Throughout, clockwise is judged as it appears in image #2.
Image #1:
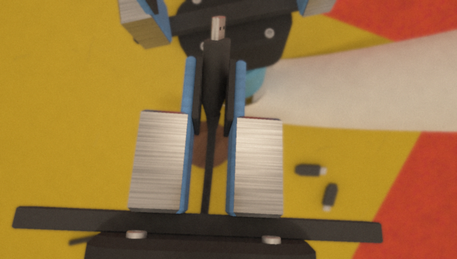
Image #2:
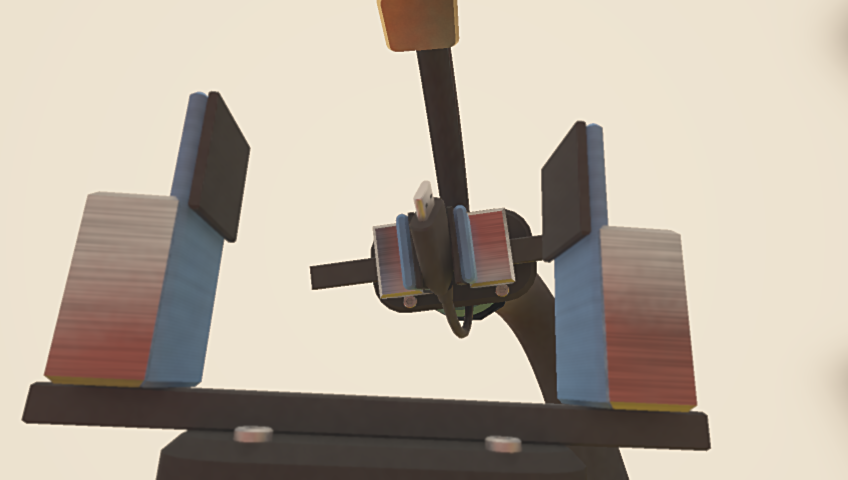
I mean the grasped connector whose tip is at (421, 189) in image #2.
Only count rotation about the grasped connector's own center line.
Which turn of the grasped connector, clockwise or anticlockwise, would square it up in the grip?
Anticlockwise
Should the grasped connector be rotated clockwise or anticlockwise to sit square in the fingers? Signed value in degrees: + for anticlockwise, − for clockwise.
18
